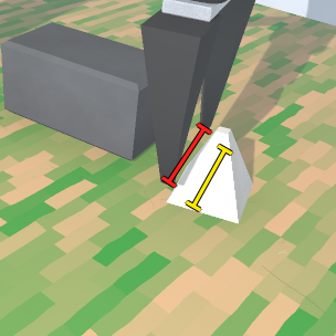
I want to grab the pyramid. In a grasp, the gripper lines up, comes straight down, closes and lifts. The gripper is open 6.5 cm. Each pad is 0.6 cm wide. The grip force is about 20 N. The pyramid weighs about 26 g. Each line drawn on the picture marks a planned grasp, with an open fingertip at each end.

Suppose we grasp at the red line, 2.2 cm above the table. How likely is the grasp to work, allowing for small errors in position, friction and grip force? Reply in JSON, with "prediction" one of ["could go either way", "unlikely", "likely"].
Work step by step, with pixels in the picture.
Open fingertips: [168, 181] and [204, 128]
Way in: clear.
Between the pads: nothing. They close 0.2 cm to the side of it.
Answer: {"prediction": "unlikely"}
